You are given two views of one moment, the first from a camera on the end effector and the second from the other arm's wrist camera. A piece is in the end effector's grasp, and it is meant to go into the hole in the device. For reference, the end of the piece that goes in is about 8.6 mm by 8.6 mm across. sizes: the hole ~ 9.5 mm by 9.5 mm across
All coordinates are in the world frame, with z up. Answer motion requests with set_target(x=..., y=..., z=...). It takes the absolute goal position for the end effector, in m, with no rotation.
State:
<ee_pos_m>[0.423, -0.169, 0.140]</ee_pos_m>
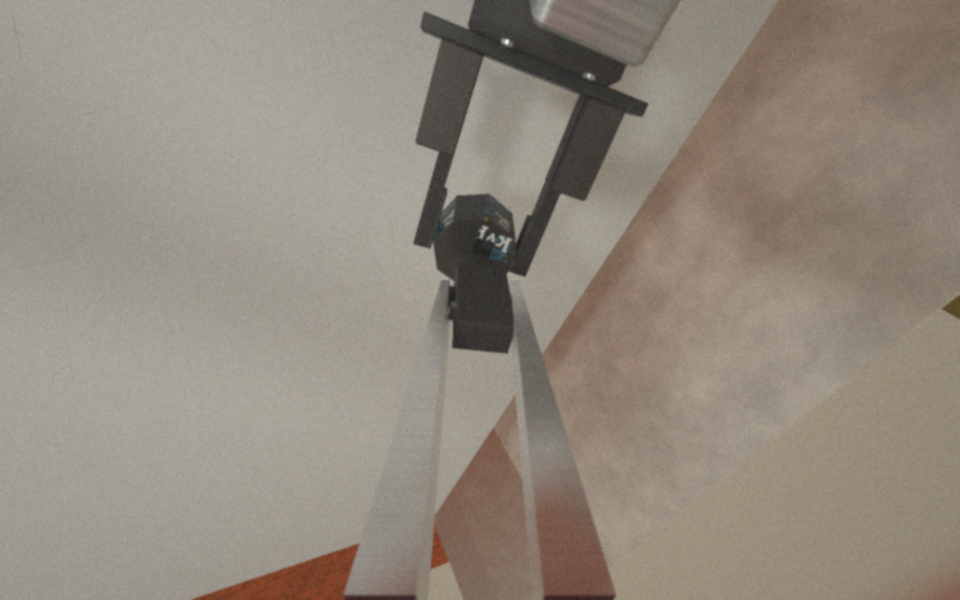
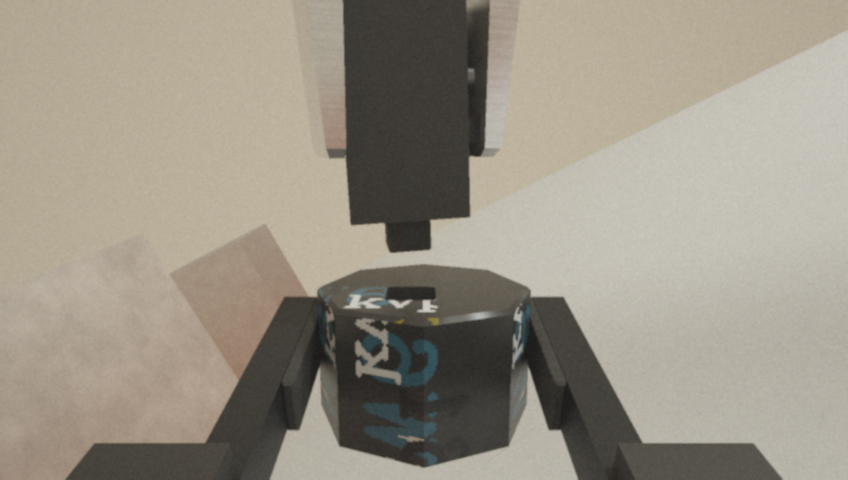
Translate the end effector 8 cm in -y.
set_target(x=0.423, y=-0.249, z=0.140)
